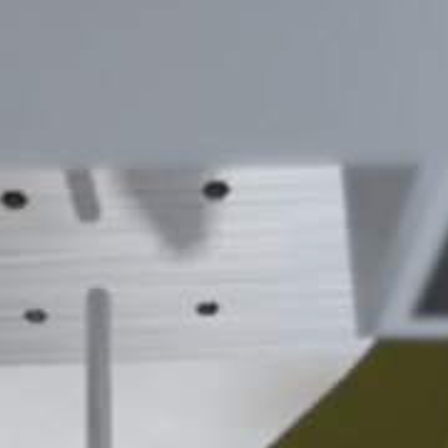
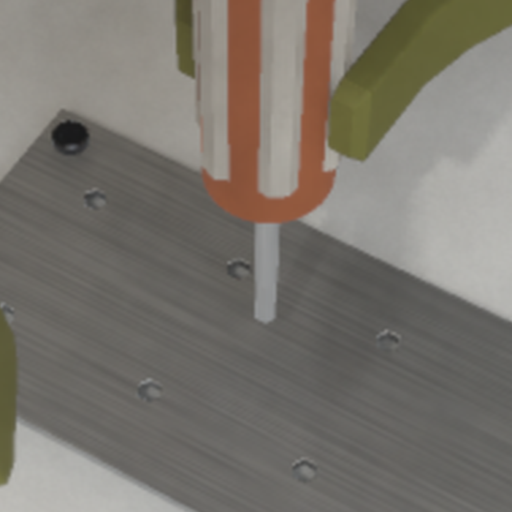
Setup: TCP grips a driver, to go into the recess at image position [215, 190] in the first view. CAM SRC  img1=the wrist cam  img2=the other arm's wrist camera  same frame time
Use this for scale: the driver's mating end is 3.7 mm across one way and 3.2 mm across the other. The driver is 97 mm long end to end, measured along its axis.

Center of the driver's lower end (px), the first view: (97, 293)
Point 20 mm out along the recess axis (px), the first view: (221, 311)
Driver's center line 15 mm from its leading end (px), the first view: (98, 380)
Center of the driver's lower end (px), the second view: (265, 314)
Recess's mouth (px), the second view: (388, 341)
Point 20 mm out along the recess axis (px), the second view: (397, 270)
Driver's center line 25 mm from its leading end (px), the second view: (267, 217)
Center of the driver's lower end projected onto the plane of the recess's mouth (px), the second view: (264, 343)
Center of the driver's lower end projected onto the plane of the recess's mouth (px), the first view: (97, 245)

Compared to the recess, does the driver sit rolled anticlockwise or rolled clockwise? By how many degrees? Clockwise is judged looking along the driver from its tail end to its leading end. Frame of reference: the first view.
Unclear from this view: probably between 18° clockwise and 14° anticlockwise. A closer look or another angle would help.

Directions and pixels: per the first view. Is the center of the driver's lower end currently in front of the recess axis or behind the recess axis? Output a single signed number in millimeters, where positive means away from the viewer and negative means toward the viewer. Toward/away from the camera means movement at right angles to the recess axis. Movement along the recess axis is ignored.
10.5

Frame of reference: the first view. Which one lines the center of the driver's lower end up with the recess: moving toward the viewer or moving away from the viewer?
Toward

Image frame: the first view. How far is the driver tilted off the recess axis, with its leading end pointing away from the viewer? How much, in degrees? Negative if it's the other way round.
1

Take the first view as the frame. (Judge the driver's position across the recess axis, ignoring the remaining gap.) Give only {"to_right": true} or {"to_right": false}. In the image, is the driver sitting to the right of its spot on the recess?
{"to_right": false}

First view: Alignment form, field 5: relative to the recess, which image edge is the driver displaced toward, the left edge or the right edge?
Left edge
